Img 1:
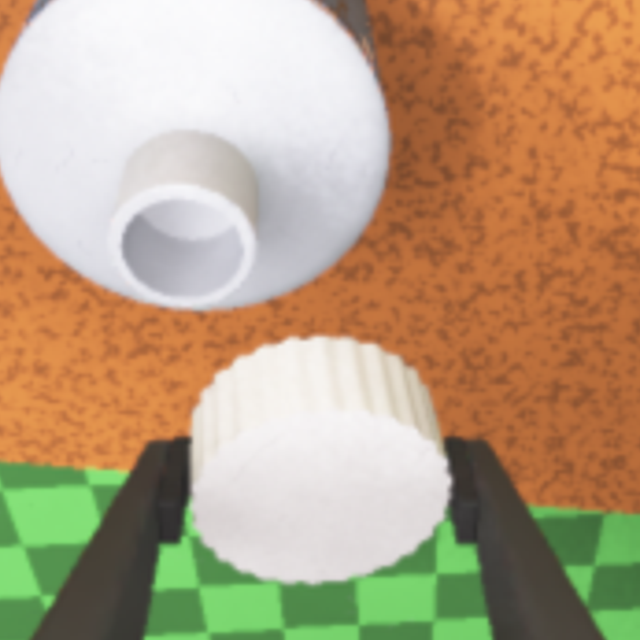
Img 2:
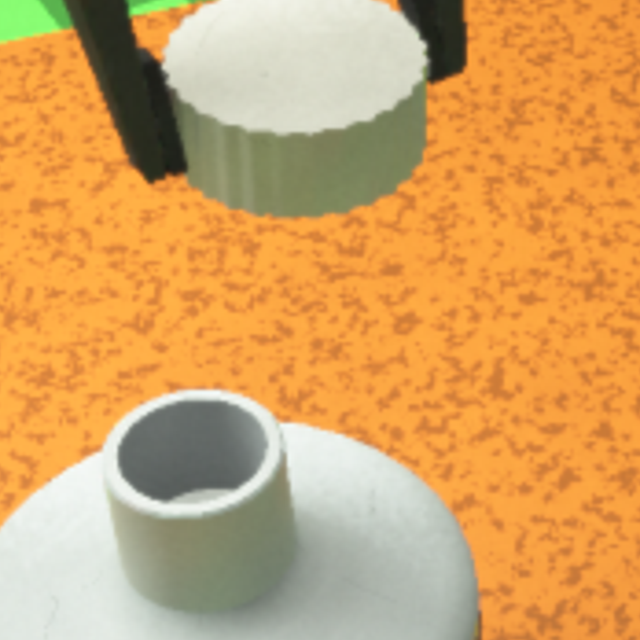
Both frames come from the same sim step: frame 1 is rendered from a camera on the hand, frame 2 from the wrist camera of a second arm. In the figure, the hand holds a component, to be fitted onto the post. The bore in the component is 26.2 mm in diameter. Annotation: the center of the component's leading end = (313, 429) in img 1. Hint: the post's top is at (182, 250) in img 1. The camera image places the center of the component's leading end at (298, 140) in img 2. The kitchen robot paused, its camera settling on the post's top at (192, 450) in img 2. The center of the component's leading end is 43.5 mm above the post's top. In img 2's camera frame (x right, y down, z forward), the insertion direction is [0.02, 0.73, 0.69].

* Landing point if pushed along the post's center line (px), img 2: (327, 392)
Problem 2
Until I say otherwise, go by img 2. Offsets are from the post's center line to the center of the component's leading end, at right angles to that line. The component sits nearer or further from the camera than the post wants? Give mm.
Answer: Further, 7 mm.
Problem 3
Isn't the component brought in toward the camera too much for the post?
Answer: No
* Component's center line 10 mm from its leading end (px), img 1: (320, 486)
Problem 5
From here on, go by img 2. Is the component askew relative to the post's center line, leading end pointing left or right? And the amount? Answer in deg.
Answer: 3.4° left
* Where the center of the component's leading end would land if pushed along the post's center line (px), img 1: (305, 241)
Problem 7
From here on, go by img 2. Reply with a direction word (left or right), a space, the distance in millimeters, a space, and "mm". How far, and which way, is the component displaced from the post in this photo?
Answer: right 19 mm
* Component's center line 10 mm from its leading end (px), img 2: (296, 74)
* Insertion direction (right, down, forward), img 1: [-0.03, -0.63, 0.78]
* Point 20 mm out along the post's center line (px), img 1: (172, 327)
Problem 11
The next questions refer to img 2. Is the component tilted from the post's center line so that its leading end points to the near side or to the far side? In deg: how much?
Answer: 0.8° to the near side
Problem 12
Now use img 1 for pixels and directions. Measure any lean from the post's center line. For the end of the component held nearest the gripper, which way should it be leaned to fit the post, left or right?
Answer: left
